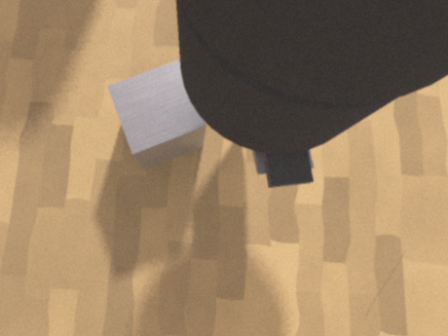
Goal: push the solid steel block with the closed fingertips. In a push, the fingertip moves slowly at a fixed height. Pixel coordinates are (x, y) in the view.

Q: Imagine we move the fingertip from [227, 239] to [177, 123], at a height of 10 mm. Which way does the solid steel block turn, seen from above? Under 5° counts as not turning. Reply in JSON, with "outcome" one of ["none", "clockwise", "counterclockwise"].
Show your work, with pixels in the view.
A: In the view, it goes mostly up.
The center of mass is at [159, 119]. Projected to the push's height, it's at [161, 125].
The push's line passes right of the center of mass.
Pushing up, right of the center of mass, turns it counterclockwise.
Answer: {"outcome": "counterclockwise"}
